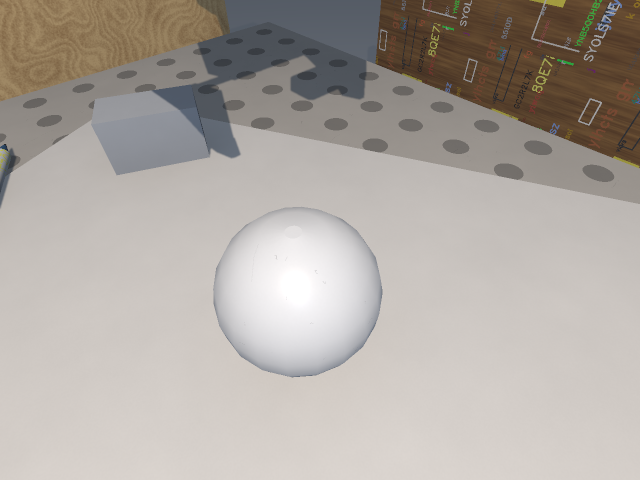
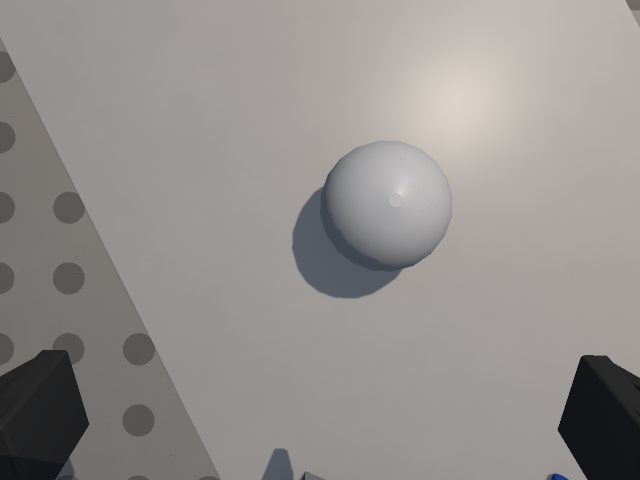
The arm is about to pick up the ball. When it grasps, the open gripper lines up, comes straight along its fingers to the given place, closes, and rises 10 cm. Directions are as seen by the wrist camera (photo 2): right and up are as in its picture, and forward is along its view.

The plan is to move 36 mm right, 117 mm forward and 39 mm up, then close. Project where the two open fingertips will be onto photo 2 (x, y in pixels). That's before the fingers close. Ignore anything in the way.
[290, 222] and [501, 224]

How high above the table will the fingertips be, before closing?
64 mm

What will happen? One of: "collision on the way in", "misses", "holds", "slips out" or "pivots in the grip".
slips out
